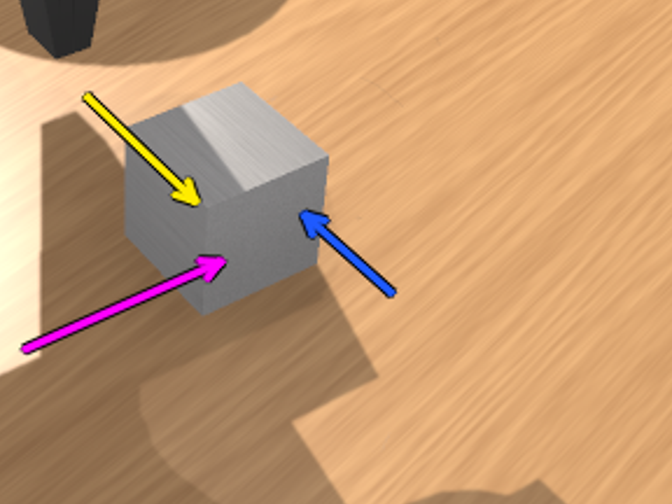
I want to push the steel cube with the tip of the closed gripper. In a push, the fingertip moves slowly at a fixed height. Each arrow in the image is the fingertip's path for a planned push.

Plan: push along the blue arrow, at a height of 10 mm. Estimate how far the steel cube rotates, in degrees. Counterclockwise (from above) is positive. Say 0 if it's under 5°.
16
